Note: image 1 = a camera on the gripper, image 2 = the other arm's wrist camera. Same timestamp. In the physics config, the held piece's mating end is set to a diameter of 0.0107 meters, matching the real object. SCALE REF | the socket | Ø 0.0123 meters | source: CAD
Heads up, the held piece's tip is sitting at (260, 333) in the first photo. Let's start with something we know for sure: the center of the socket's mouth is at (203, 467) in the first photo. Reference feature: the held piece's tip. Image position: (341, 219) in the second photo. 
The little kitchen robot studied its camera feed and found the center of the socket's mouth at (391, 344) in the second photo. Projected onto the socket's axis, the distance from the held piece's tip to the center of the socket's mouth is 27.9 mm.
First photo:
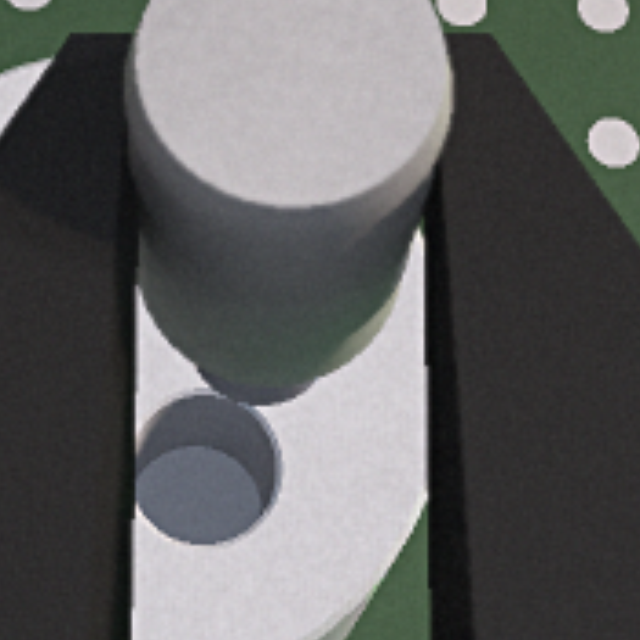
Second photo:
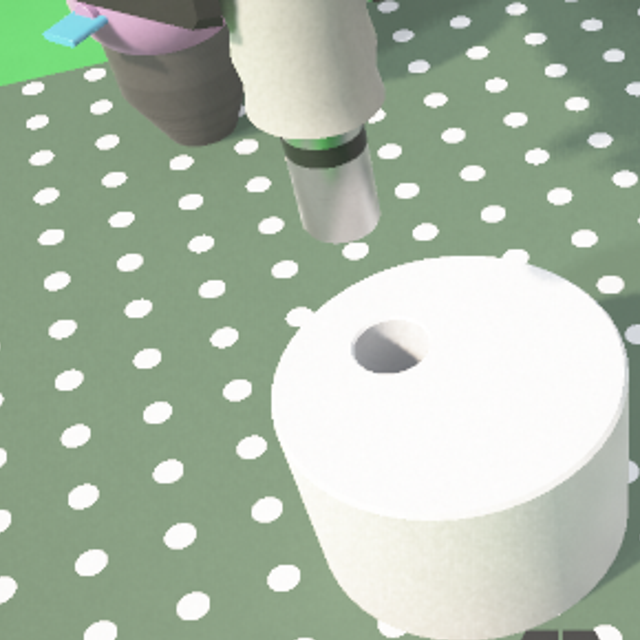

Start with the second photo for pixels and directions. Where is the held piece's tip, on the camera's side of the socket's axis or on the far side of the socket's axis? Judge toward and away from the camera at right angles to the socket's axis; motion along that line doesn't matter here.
camera's side
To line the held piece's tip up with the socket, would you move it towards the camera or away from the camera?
away
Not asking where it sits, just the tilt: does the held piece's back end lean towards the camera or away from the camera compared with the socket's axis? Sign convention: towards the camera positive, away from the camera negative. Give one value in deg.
-1
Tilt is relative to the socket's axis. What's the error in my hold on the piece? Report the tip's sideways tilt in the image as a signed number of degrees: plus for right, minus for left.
-2°
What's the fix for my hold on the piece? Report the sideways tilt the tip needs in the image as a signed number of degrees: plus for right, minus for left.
2°
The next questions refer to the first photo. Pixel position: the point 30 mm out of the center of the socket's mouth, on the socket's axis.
(221, 366)
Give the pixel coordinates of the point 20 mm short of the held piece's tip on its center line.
(270, 243)
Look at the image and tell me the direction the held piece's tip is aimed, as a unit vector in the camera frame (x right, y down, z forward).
[-0.04, 0.49, 0.87]
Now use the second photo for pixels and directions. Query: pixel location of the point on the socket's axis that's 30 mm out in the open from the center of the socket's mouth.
(353, 188)
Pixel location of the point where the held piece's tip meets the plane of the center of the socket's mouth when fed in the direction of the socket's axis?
(379, 362)
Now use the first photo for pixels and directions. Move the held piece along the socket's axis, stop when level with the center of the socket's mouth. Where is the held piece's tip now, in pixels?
(238, 430)
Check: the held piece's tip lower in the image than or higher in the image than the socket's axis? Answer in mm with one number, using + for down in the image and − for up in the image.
-3
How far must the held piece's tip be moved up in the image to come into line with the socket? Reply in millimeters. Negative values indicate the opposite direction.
-3
